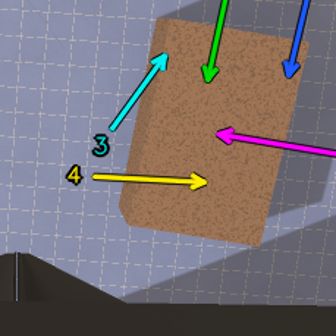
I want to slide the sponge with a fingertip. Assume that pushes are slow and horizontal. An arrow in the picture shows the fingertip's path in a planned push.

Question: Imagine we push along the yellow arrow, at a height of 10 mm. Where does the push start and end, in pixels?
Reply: From (94, 176) to (204, 182)

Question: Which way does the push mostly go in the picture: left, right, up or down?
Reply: right

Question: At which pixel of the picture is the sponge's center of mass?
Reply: (207, 130)

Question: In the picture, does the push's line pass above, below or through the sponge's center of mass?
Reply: Below it

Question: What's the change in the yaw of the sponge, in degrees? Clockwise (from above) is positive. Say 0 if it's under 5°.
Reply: -36
